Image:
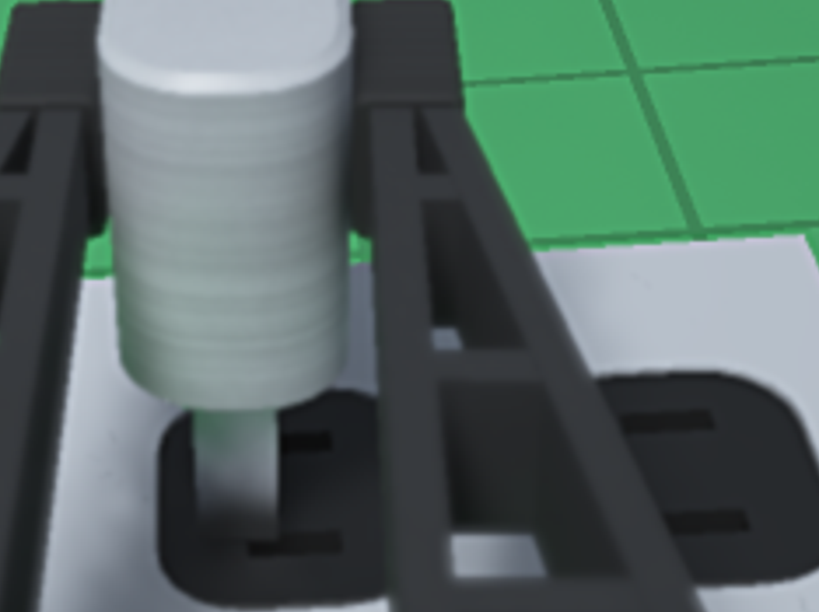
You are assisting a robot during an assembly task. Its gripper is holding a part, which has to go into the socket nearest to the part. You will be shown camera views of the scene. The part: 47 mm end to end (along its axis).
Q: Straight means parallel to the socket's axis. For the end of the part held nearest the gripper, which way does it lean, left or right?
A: right
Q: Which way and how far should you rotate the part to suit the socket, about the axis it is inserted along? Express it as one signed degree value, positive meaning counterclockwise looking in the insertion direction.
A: +3°
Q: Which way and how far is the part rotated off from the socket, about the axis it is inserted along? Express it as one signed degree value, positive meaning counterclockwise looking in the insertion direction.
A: -3°
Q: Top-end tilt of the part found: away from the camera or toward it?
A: The top end is tilted 2° toward the camera.
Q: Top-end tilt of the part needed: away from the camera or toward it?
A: The top end needs tilting 2° away from the camera.
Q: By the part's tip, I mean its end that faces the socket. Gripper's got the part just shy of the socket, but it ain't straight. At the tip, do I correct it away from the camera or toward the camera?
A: Toward
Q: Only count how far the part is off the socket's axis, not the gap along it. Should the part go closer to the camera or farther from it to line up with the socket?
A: Closer
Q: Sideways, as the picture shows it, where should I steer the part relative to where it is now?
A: Further right
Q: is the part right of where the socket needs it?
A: no
